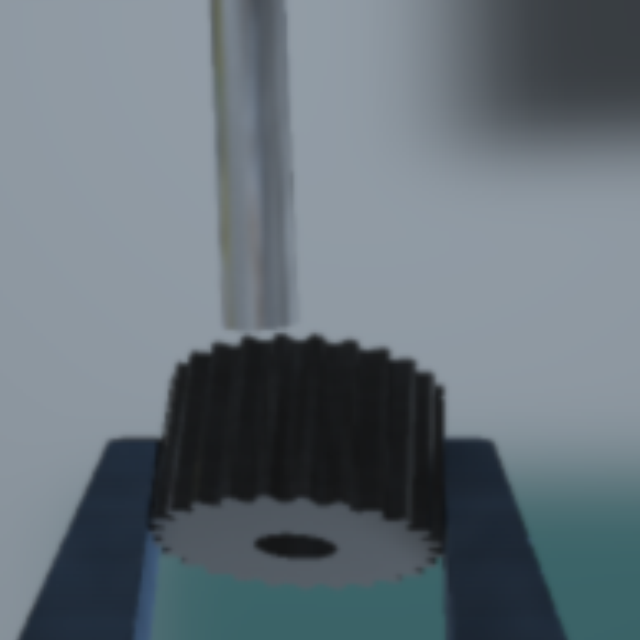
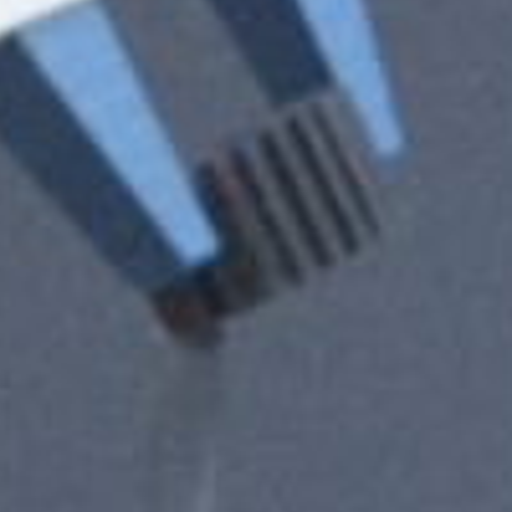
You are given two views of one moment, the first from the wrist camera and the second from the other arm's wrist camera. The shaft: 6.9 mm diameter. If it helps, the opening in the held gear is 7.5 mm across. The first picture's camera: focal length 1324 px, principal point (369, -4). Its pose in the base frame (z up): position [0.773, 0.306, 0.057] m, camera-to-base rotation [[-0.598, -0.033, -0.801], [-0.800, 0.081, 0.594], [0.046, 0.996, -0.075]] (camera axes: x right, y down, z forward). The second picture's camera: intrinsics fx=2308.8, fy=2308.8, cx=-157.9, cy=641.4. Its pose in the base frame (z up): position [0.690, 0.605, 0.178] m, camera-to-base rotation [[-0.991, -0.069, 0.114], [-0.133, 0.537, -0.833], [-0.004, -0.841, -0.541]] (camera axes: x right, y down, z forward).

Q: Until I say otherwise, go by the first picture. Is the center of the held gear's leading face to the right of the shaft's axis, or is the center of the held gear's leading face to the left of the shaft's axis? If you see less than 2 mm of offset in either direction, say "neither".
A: Right

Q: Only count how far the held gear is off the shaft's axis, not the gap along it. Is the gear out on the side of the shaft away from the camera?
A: Yes

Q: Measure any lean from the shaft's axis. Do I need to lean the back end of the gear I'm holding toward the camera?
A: No.

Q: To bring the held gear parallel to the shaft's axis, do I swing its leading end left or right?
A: Left

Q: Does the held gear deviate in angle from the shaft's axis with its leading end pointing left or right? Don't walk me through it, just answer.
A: Right

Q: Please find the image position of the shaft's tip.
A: (260, 324)

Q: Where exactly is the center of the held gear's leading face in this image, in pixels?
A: (308, 392)

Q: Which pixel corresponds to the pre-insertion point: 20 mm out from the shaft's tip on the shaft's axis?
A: (269, 553)

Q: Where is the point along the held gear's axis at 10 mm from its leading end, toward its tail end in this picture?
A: (299, 498)

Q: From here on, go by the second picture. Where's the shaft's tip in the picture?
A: (192, 334)

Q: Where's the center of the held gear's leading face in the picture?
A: (286, 274)

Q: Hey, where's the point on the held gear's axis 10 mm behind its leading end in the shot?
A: (242, 184)

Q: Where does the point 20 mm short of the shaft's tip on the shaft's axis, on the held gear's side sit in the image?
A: (207, 147)

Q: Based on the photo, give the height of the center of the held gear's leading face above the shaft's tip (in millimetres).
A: 7.9

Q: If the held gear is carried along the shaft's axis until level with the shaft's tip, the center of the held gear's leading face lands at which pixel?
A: (278, 347)

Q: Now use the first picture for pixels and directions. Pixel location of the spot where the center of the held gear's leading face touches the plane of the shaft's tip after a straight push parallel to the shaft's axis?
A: (305, 307)
